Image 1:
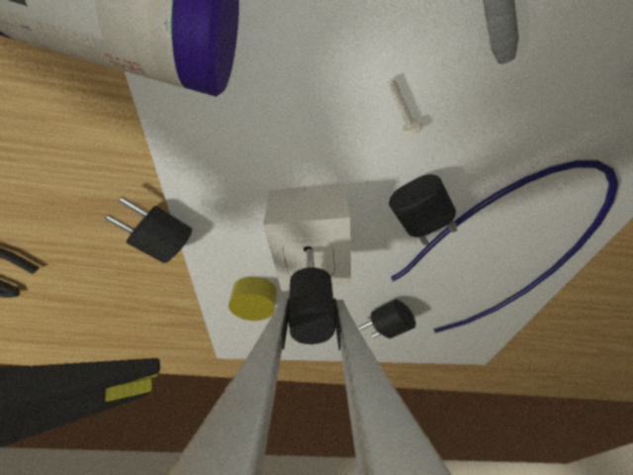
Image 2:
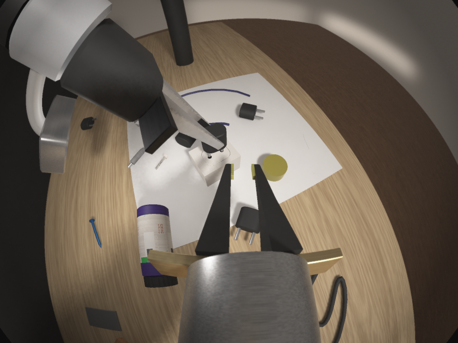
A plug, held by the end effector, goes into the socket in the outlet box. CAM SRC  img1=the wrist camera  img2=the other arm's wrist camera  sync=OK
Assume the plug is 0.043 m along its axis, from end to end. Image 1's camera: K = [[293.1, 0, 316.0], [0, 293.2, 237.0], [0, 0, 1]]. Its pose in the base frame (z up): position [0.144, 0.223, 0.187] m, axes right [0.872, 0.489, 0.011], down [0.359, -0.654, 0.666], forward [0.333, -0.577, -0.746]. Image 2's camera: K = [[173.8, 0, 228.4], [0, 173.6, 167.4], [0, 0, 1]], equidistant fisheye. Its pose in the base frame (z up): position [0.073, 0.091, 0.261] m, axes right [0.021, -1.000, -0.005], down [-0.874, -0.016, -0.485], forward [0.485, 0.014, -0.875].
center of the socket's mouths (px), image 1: [309, 260]
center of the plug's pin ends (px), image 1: [309, 262]
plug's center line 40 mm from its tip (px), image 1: [312, 323]
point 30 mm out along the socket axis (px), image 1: [309, 303]
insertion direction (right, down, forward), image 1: [-0.01, -0.67, 0.75]
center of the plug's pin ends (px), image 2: [215, 153]
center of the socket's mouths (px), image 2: [215, 153]
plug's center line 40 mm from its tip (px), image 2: [213, 132]
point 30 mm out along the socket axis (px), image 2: [214, 139]
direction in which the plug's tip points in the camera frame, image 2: [0.02, 0.52, 0.86]
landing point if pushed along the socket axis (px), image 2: [215, 153]
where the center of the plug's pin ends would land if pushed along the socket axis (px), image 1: [309, 261]
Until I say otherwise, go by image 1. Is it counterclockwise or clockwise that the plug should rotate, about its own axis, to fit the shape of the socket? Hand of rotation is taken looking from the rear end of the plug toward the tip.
counterclockwise
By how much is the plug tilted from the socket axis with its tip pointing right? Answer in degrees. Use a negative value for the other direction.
-2
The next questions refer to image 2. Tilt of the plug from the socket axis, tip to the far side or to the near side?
near side
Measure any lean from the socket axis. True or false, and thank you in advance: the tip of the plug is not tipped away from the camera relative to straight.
True
